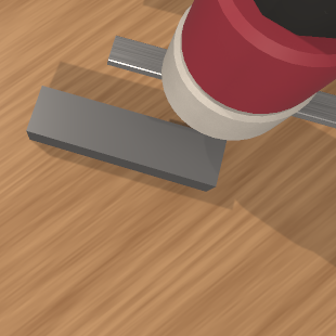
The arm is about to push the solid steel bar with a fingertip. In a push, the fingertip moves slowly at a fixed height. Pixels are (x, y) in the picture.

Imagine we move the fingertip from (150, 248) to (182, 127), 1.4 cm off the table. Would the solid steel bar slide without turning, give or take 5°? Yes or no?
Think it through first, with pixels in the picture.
In the picture, it goes mostly up.
The center of mass is at (124, 139).
The push's line passes right of the center of mass.
Pushing up, right of the center of mass, turns it counterclockwise.
Answer: No
